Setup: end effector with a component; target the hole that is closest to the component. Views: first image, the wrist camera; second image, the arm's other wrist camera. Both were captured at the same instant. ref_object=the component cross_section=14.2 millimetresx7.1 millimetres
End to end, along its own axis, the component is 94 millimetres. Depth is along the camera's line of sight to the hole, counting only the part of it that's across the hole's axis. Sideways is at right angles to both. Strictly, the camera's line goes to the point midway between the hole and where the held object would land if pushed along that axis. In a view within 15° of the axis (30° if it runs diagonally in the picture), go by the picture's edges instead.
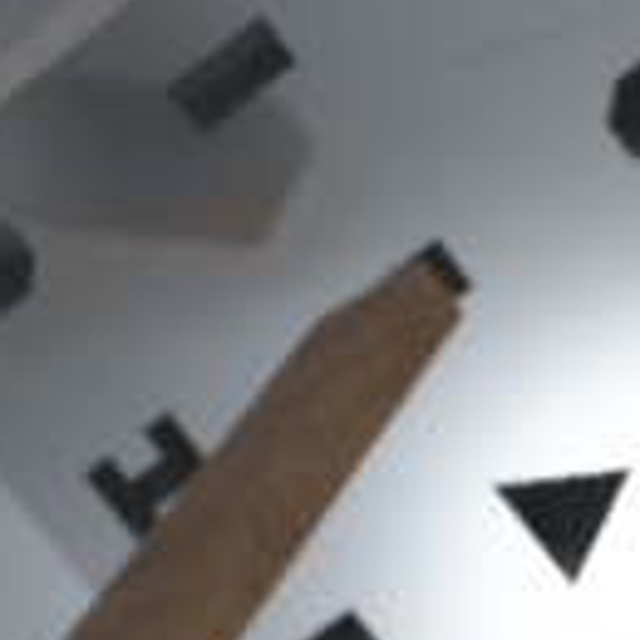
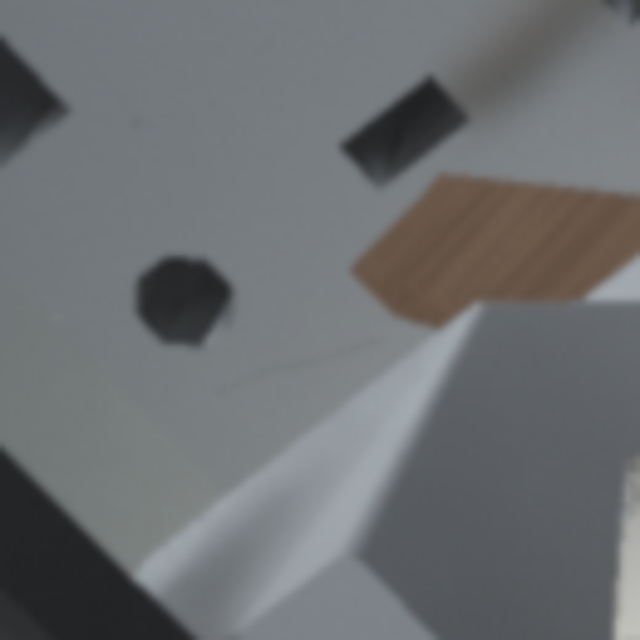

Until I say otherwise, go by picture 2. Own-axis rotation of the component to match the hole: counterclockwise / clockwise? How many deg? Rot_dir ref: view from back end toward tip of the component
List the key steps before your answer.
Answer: Across its tip, its midline runs from (373, 288) to (457, 200)
Matched to the hole, that would run from (372, 287) to (458, 200)
So it's rolled about 1° counterclockwise
Answer: Clockwise, 1 degree
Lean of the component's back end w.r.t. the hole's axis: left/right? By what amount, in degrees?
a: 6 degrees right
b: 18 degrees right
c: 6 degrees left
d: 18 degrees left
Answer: b
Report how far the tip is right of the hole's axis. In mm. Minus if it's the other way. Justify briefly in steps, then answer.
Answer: Tip at (415, 243), hole at (404, 133)
Gap along the axis ≈ 22.6 mm
Pushed straight in, it lands at (448, 163)
Its miss has a component of 52.2 px right
Scale that way ≈ 8.56 px/mm
Offset = 52.2 / 8.56 = 6.1 mm
Answer: 6.1
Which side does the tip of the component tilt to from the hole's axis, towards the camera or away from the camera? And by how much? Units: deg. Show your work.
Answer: Tip at (415, 243)
50 mm back along its center line: (599, 282)
If it were straight, that would be at (316, 488)
The difference has a component of 248.0 px towards the camera
At about 10.57 px/mm, that's 248.0 / 10.57 = 23.5 mm
Its back end leans asin(23.5 / 50) = 28° that way, so its tip points away from the camera
Answer: Away, 28 degrees
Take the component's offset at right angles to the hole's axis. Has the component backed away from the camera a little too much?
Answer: Yes
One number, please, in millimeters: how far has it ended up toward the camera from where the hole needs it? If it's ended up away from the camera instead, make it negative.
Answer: -1.5 mm
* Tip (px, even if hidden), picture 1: (393, 312)
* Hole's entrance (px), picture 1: (404, 300)
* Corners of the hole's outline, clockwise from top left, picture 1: (333, 314), (437, 236), (475, 287), (371, 364)
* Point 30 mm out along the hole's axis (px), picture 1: (453, 367)
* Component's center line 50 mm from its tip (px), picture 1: (183, 594)
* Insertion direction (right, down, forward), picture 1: [0.00, -0.26, 0.97]
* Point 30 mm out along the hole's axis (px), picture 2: (354, 238)
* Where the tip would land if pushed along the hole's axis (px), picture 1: (361, 267)
